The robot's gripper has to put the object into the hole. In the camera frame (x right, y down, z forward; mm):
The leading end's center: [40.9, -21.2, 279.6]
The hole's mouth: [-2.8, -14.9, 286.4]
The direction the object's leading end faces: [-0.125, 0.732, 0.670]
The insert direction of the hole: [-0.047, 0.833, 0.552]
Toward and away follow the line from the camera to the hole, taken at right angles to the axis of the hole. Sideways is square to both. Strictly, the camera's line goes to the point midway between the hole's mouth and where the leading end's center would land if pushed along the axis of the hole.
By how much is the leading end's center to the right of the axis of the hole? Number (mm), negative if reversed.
43.3
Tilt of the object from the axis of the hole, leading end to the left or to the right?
Left
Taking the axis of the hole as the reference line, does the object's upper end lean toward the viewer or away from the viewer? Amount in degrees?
Toward, 8 deg
